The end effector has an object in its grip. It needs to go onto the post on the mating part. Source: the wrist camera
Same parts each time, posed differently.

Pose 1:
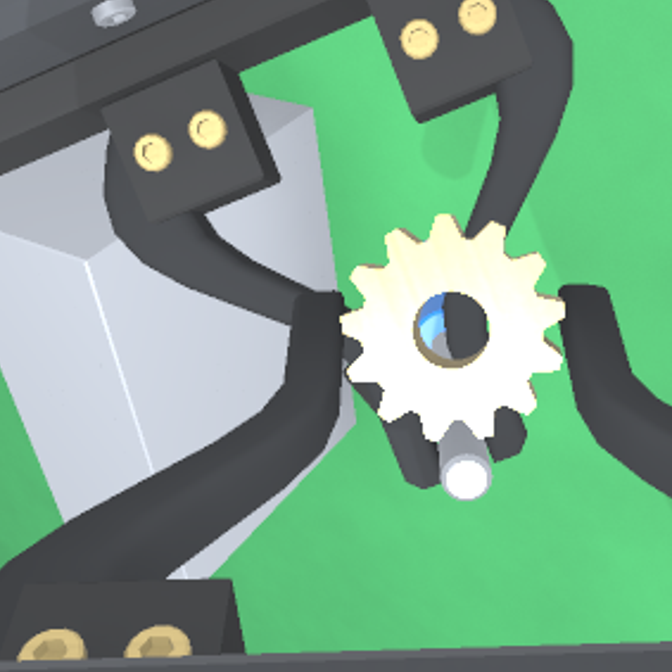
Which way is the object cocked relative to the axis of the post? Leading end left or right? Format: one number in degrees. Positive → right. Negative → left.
5
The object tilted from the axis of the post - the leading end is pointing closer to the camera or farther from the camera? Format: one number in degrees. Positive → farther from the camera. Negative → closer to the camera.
11
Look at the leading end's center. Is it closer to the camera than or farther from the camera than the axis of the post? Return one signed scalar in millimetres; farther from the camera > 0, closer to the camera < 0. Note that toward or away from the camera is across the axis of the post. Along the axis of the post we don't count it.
-22
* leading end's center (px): (455, 323)
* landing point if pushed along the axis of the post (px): (454, 317)
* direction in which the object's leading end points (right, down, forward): [0.09, -0.17, 0.98]

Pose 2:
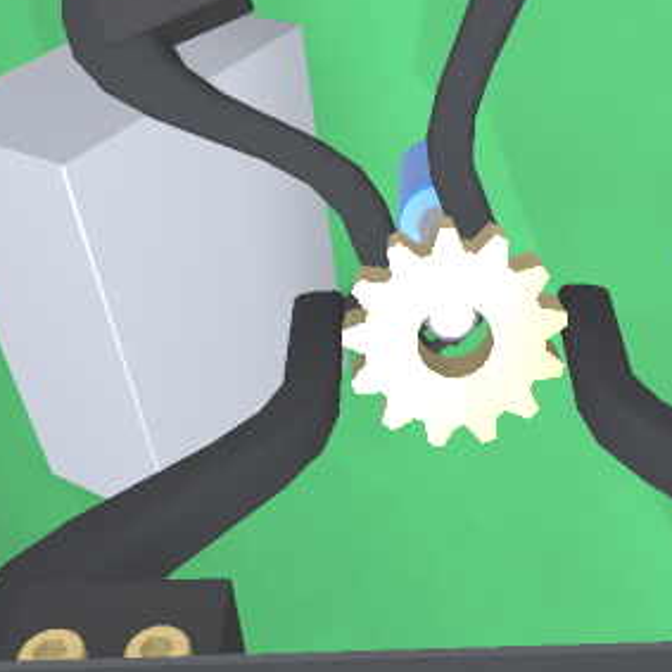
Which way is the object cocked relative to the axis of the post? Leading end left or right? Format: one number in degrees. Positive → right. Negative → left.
0
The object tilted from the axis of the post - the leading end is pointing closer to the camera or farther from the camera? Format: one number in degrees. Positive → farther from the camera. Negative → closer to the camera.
0
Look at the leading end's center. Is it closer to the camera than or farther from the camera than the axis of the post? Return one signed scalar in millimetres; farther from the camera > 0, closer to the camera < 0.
1
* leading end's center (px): (452, 322)
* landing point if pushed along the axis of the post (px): (451, 322)
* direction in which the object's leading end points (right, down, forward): [-0.02, -0.34, 0.94]

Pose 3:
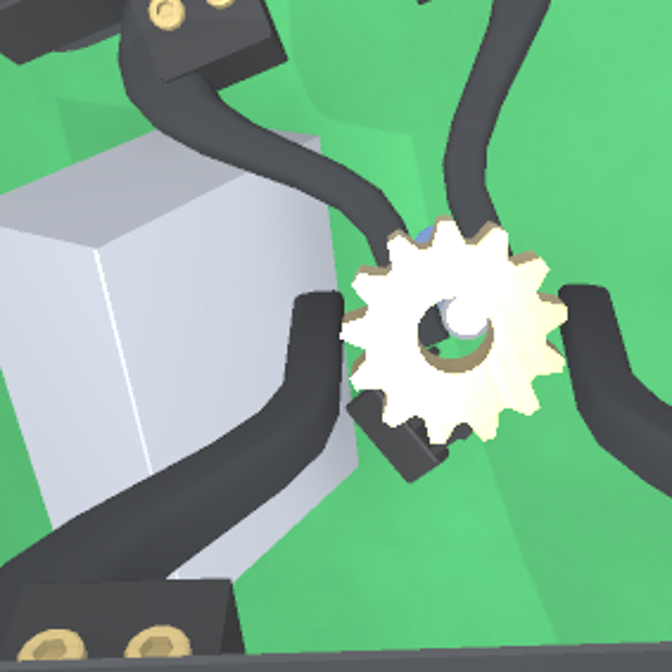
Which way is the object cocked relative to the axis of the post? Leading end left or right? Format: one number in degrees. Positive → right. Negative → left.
-1
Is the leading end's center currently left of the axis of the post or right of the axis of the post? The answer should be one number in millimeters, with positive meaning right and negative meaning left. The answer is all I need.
-3
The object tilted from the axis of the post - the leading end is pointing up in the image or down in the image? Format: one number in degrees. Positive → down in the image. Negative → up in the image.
-3
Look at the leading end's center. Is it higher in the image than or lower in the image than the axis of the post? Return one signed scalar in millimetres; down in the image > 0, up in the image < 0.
0
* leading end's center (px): (451, 323)
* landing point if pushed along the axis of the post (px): (448, 312)
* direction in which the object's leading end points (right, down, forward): [-0.03, -0.25, 0.97]

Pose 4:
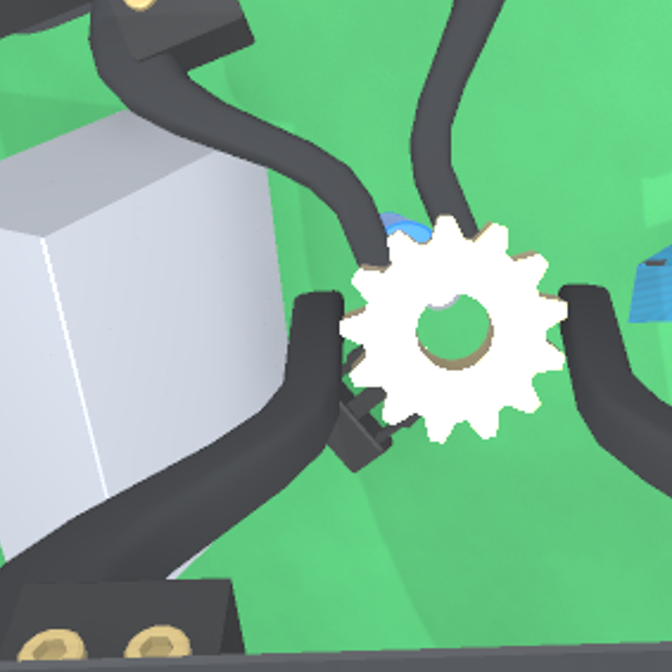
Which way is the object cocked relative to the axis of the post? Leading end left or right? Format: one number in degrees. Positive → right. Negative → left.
4
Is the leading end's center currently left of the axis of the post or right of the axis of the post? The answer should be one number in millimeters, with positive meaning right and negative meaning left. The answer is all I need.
0
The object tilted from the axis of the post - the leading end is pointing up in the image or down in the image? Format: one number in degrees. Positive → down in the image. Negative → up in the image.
0
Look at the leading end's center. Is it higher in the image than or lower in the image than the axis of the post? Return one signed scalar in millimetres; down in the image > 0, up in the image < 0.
3
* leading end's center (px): (452, 323)
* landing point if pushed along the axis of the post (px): (437, 307)
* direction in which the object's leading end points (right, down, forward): [-0.02, -0.20, 0.98]

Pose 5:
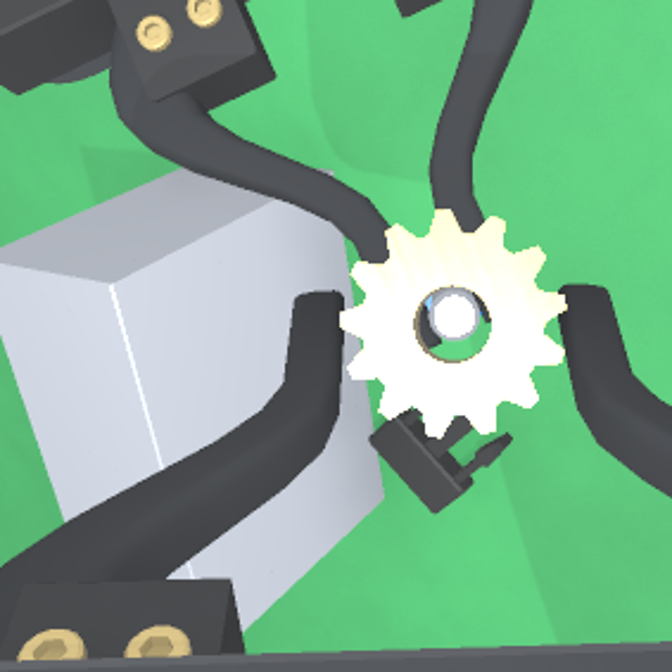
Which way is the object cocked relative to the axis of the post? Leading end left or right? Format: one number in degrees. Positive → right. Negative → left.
3
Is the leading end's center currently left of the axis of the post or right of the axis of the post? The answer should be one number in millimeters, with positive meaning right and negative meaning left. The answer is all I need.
0
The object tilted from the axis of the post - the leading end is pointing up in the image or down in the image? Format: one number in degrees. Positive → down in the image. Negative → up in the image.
4
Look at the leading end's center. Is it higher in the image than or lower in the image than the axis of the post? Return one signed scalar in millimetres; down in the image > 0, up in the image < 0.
0
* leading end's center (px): (455, 323)
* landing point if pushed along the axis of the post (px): (454, 316)
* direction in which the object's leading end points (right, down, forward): [0.07, -0.09, 0.99]

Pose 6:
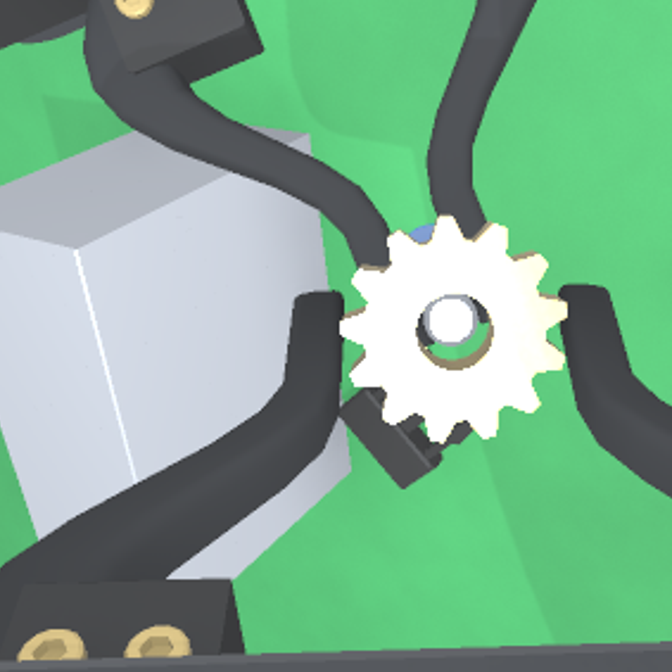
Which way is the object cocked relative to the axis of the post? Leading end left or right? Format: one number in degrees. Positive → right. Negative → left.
0
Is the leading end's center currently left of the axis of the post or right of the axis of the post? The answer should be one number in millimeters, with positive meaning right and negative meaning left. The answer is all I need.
0
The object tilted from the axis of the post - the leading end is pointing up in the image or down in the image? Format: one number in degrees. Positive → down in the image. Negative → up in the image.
0
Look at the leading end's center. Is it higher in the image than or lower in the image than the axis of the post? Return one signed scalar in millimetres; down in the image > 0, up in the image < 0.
0
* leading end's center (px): (452, 323)
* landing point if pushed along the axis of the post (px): (451, 320)
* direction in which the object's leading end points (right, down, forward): [-0.02, -0.20, 0.98]

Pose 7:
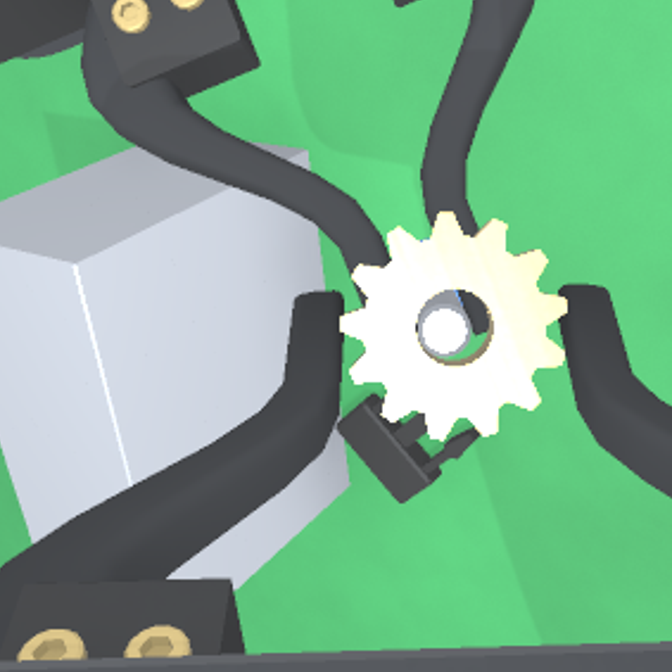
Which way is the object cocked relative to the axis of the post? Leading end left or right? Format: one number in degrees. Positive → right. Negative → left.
0
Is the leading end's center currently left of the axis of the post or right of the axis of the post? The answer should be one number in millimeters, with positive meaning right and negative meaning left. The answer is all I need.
1
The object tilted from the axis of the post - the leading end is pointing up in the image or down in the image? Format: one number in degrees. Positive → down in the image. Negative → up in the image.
3
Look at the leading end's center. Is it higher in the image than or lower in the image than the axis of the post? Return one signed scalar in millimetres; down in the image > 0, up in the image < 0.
-1
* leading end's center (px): (452, 323)
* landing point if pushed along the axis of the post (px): (451, 320)
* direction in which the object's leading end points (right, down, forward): [-0.01, -0.13, 0.99]

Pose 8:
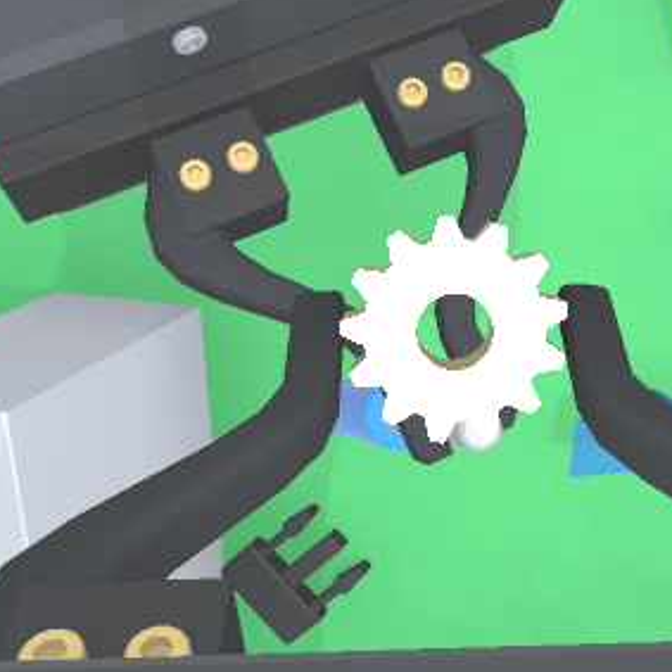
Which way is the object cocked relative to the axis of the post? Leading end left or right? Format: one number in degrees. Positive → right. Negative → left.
12
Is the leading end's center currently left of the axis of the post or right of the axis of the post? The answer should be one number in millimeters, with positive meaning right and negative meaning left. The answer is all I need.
-13
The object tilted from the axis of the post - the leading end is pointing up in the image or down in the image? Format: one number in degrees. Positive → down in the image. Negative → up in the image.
-10
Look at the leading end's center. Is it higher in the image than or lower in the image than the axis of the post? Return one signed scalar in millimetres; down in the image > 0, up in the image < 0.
-15
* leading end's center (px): (452, 323)
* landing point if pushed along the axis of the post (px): (402, 333)
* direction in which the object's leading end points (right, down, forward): [-0.02, -0.20, 0.98]
